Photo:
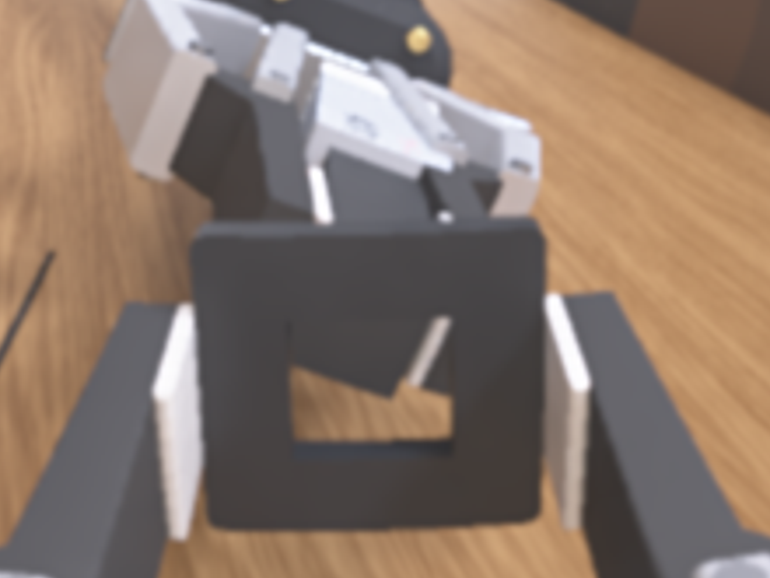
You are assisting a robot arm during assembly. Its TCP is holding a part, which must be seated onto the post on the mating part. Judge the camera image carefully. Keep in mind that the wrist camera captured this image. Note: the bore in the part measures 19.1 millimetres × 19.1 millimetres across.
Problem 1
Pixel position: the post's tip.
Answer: (356, 327)
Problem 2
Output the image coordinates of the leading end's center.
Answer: (371, 373)
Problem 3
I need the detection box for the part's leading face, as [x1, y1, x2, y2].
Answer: [194, 212, 540, 509]
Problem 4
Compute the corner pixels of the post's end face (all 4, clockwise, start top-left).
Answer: (320, 249), (443, 294), (392, 401), (270, 358)
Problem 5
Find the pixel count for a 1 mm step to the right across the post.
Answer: 7.6
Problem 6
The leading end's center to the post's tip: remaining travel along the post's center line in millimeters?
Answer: 13.1 mm
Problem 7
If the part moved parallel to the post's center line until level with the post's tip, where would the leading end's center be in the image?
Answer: (370, 332)
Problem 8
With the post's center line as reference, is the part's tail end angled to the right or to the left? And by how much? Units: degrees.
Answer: 0°
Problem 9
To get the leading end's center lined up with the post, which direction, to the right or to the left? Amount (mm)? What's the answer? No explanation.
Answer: left, 1.8 mm
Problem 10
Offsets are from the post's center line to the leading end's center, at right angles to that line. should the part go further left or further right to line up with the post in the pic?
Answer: further left
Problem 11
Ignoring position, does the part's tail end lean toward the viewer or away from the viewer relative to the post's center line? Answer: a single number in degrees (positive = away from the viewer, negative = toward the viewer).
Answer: 0
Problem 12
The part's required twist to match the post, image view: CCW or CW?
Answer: CW
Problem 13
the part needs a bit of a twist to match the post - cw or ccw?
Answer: cw
